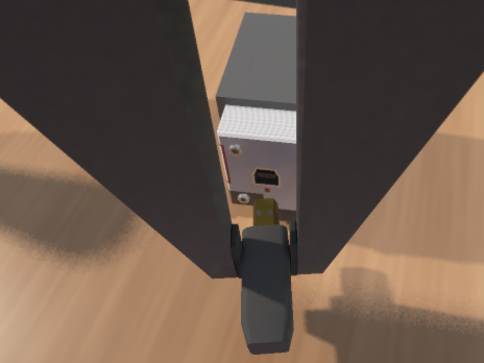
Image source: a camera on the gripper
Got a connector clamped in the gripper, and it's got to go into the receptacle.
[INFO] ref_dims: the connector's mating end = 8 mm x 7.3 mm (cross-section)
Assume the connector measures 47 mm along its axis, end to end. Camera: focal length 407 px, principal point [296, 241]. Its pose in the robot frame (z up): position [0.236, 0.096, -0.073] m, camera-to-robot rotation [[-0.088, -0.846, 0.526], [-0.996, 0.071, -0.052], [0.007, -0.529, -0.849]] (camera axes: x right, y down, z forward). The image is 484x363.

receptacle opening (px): [266, 177]
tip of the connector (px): [265, 205]
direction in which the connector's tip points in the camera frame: [-0.06, -0.85, 0.53]
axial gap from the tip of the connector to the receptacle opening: 12 mm
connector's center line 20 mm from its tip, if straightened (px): [254, 258]
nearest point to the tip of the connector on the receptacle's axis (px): [260, 204]
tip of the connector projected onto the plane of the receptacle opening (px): [271, 177]
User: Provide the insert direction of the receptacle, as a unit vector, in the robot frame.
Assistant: [0.98, -0.21, 0.00]
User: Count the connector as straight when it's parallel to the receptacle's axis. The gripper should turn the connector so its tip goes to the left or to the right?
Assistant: So the tip goes to the right.
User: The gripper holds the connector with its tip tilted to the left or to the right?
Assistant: The tip is tilted to the left.
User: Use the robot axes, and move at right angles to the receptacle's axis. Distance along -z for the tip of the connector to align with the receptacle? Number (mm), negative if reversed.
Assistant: 0
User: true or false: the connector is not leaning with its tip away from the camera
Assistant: false
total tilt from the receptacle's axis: 10°
